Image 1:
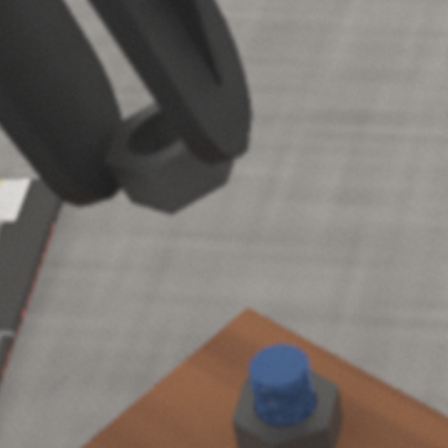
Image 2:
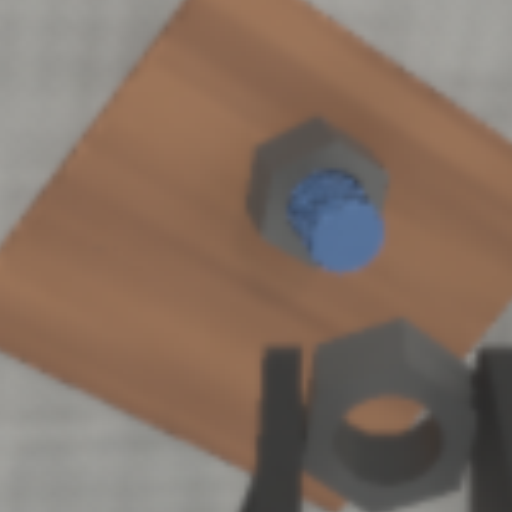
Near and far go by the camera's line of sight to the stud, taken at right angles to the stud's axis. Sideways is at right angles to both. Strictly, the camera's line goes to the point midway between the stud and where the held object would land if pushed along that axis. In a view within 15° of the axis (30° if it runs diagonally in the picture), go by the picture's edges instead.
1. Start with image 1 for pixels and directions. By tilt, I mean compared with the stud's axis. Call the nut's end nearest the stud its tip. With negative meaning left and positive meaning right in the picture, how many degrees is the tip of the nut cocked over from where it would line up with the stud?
17°
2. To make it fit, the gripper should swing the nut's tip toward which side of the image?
Left
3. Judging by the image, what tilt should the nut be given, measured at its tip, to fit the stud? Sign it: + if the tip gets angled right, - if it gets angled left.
-17°
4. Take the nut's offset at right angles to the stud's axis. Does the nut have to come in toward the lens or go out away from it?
in
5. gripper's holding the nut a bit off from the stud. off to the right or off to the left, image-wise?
to the left
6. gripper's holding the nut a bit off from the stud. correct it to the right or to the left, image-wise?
to the right
